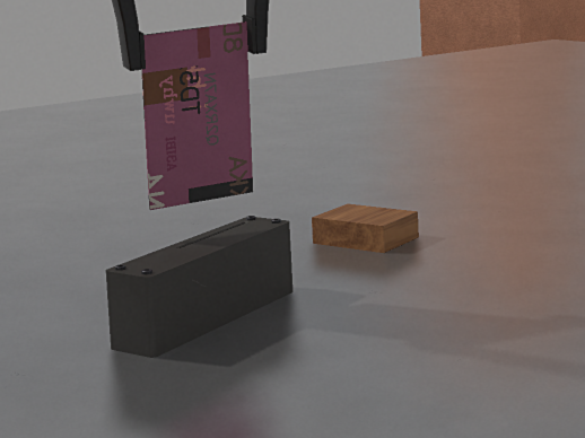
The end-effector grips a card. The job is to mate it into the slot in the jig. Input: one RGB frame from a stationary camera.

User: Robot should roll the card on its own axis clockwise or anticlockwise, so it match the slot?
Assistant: anticlockwise

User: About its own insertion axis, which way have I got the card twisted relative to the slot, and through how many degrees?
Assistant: Clockwise, through 32 degrees.

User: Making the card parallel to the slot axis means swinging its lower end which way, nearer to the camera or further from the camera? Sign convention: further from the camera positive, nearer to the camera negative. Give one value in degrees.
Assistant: -7

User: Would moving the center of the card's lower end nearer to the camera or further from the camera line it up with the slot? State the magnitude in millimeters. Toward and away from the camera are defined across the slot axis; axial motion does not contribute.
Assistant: Unclear from this view: somewhere between 10.0 mm nearer and 0.0 mm. A closer look or another angle would help.
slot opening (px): (213, 234)
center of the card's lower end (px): (202, 201)
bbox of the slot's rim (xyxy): [179, 222, 245, 247]
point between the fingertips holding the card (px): (195, 59)
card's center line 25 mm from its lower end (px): (199, 151)
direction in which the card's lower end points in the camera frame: [0.05, 0.97, 0.22]
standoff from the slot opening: 16.0 mm
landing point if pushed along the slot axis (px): (203, 233)
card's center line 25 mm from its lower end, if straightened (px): (199, 150)
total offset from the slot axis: 5.8 mm
